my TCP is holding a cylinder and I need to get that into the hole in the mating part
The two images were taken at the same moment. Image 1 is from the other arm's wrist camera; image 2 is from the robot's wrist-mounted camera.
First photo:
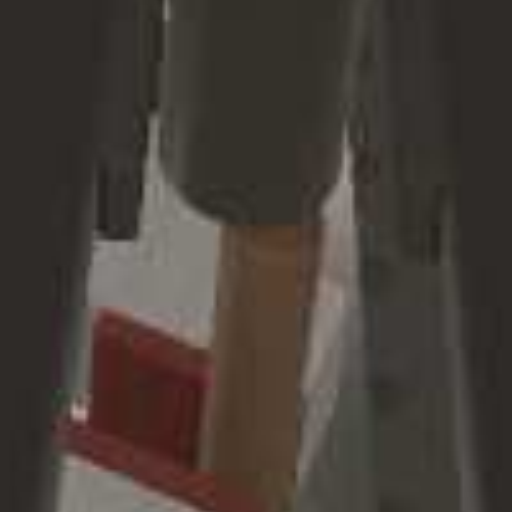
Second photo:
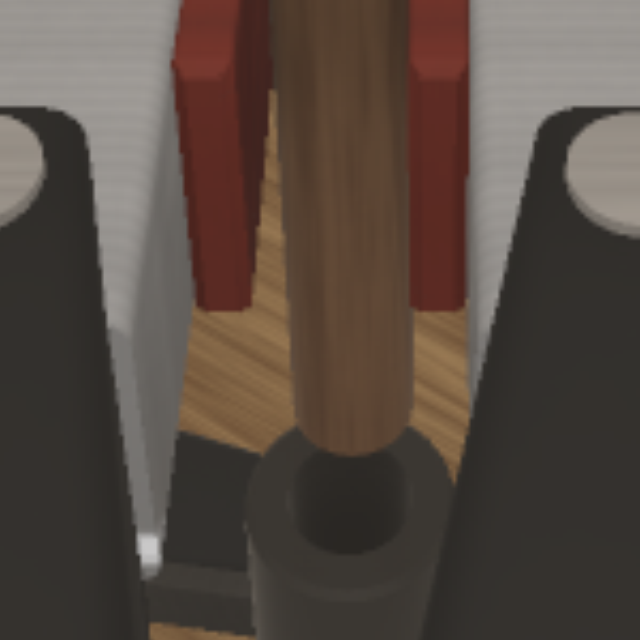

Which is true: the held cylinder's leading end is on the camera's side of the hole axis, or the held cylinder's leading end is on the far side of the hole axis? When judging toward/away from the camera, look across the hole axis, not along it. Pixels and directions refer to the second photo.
far side
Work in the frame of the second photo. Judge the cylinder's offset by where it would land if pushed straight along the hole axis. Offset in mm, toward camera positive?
-1.9 mm
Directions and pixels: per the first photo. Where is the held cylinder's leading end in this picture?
x=275, y=215
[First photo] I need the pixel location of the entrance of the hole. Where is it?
x=249, y=154
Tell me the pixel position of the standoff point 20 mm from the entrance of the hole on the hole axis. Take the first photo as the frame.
x=227, y=359
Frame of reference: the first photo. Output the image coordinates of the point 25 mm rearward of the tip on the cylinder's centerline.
x=246, y=458
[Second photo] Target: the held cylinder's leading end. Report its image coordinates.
x=353, y=406
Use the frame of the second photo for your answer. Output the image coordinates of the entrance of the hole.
x=350, y=496
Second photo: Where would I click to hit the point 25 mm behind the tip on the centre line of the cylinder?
x=341, y=55
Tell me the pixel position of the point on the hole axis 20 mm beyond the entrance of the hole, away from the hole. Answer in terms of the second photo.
x=340, y=238
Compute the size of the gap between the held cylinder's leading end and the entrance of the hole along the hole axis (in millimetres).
4.8 mm
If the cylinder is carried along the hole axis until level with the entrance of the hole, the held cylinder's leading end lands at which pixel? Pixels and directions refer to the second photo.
x=355, y=463
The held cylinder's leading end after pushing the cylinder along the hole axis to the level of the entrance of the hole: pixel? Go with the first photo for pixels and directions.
x=281, y=163
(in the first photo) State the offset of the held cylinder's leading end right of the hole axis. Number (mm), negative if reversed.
1.9
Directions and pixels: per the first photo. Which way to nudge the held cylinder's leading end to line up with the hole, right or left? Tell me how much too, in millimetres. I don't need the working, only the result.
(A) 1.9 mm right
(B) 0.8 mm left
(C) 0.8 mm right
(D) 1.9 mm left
D
